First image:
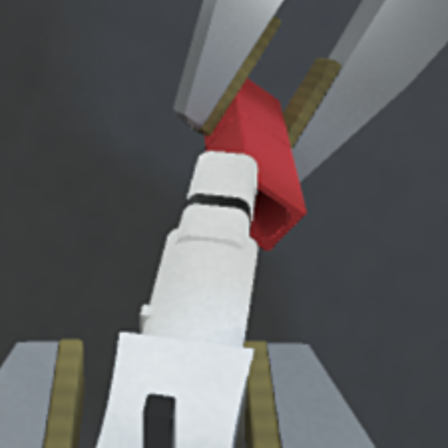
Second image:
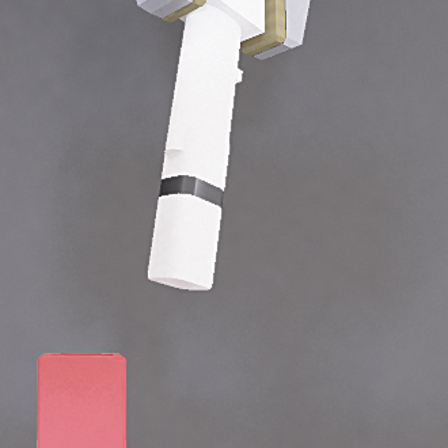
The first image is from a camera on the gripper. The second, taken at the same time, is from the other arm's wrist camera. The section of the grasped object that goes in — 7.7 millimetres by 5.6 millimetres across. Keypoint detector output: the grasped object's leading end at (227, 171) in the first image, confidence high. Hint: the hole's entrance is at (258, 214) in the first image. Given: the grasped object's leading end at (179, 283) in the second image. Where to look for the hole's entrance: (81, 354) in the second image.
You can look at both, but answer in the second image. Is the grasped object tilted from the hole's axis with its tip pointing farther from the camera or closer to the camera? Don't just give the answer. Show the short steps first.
If it were straight, the grasped object would be seen about 94° from end-on
It's seen about 99° from end-on
Its back end leans 99 - 94 = 5° farther from the camera, so its tip points closer to the camera
So: Closer

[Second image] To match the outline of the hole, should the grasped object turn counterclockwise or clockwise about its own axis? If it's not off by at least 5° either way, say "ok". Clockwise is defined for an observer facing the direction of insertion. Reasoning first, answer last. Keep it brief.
Across its tip, its midline runs from (163, 283) to (196, 283)
Matched to the hole, that would run from (175, 286) to (183, 280)
So it's rolled about 37° counterclockwise
So: Clockwise

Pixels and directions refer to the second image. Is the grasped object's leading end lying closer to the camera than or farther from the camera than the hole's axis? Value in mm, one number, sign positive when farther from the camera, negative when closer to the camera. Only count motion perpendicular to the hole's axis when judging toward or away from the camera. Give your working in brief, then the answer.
The second image: tip at (179, 283), hole at (81, 354)
The first image: tip at (227, 171), hole at (258, 214)
Let g be the gap along the axis, d the offset away from the second image's camera, and s the offset to the right in the second image
s ≈ 12.6 mm
In the second image it looks 8.6 mm out along the axis: 1.0 g + 0.05 d = 8.6
In the first image it looks -3.1 mm across the axis (right is positive): -0.79 d - 0.62 s = -3.1
Solving: g = 8.9 mm, d = -6.0 mm
So: -6.0

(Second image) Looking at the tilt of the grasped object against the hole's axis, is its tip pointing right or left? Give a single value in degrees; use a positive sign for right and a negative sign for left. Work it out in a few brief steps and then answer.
Tip at (179, 283)
30 mm back along its center line: (209, 60)
If it were straight, that would be at (175, 50)
The difference has a component of 36.1 px right
At about 7.78 px/mm, that's 36.1 / 7.78 = 4.6 mm
Its back end leans asin(4.6 / 30) = 9° that way, so its tip points left
So: -9
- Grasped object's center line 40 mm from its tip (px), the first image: (178, 406)
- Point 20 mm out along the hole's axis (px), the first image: (274, 312)
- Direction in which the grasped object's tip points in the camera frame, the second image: [-0.16, 0.97, -0.17]
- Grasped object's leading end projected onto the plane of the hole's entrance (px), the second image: (180, 357)
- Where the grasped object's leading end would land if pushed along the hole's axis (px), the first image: (223, 135)

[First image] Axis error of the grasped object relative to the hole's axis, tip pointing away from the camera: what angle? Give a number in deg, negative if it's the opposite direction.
4

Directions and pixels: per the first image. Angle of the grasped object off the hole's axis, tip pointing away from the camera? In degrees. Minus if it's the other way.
4
